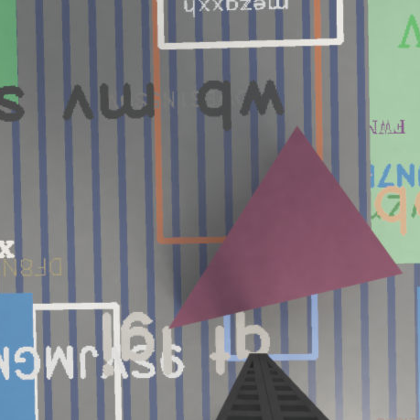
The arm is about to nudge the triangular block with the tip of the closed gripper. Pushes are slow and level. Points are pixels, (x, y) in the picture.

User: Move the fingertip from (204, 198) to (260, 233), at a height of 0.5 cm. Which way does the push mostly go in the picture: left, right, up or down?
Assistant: right

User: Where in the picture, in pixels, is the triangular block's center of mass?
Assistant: (282, 242)

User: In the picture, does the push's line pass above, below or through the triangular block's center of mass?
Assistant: Through it

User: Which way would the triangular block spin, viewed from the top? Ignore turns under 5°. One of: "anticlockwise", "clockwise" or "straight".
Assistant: straight
